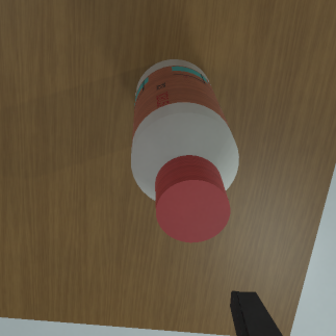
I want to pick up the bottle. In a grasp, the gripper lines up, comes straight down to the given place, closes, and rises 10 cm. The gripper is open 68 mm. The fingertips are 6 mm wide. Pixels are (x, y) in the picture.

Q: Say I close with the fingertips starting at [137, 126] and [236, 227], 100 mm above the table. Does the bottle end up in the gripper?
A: Yes
